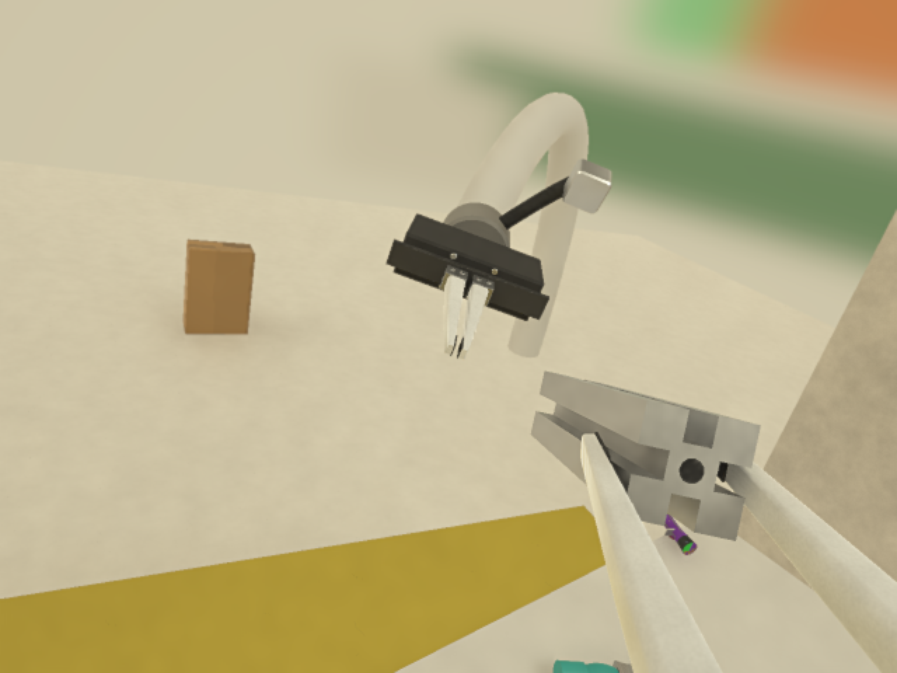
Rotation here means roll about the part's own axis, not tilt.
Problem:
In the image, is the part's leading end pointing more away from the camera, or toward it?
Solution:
away

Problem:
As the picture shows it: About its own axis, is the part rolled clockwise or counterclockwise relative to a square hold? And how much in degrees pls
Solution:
11.4 degrees clockwise
